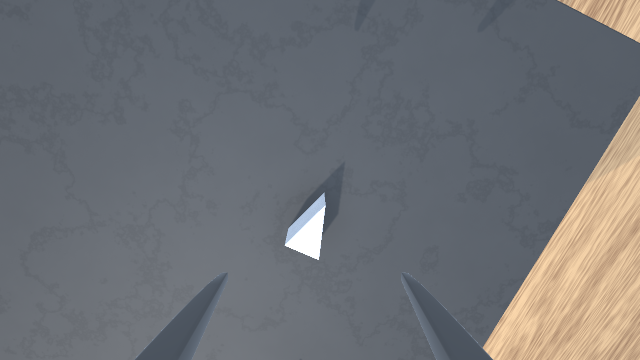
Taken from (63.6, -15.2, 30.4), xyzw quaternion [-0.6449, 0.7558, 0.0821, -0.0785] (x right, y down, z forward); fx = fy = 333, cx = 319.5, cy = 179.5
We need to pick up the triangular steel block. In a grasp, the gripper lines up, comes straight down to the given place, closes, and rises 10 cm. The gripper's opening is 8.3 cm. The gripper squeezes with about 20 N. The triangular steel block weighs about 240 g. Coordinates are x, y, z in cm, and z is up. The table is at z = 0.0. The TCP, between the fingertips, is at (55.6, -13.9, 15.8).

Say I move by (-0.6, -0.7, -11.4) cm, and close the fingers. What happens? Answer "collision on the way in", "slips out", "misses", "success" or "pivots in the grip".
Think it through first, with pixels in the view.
Open fingertips: (273, 210) and (375, 211)
Their height above the table: 4.4 cm
Way in: clear.
Between the pads: nothing. They close 0.4 cm short of it.
Answer: misses

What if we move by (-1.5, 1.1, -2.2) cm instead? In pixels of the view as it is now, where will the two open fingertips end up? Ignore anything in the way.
(225, 284) and (375, 284)
